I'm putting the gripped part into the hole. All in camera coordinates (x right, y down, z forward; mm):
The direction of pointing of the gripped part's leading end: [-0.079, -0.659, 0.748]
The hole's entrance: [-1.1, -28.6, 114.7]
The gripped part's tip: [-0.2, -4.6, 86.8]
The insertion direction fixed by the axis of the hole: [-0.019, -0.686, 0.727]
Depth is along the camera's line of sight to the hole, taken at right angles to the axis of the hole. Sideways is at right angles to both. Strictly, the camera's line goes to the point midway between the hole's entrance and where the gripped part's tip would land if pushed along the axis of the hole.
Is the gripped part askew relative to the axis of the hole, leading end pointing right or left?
left
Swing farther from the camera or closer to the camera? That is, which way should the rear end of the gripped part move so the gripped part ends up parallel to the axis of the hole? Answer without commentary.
farther
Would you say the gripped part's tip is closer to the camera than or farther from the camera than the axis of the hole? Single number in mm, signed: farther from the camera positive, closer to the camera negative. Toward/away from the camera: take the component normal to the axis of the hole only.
-2
